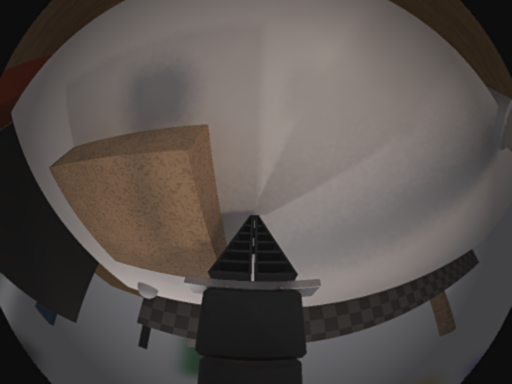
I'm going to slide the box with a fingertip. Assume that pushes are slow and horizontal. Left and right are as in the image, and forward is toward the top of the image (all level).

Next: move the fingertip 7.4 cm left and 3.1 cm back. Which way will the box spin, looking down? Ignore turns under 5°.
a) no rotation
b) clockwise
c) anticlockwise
b

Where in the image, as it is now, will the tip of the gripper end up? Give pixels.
[186, 237]
